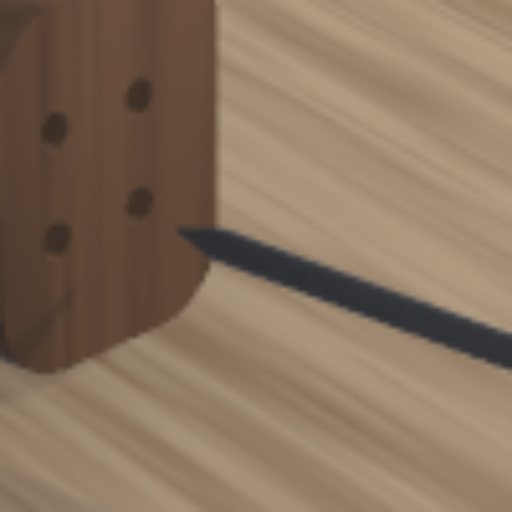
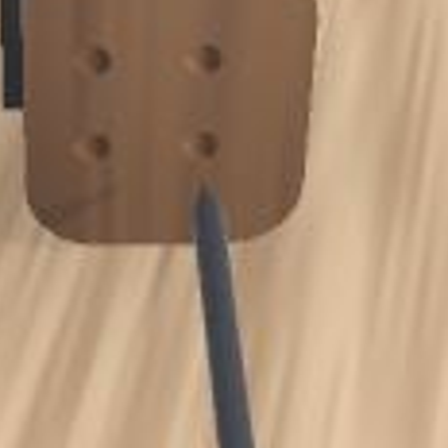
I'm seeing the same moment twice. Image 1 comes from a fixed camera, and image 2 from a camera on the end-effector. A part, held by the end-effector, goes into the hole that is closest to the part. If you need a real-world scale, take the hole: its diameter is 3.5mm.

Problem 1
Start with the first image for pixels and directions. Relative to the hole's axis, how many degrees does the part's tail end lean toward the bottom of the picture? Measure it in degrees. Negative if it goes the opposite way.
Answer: 0.0

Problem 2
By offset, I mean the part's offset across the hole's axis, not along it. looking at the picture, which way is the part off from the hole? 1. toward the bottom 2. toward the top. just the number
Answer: 1

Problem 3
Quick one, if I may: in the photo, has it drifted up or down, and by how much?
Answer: Down, 0.9 mm
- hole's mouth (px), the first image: (139, 204)
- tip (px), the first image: (177, 229)
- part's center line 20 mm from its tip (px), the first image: (345, 291)
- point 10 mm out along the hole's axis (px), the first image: (221, 234)
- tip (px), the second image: (204, 184)
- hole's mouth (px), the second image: (200, 145)
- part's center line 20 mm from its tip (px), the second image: (221, 327)
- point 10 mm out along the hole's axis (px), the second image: (208, 211)
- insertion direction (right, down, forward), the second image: [-0.01, -0.61, 0.79]
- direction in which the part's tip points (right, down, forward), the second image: [-0.01, -0.61, 0.79]
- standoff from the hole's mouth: 4.7 mm
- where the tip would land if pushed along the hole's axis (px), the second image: (200, 153)
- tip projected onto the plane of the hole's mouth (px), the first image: (139, 215)
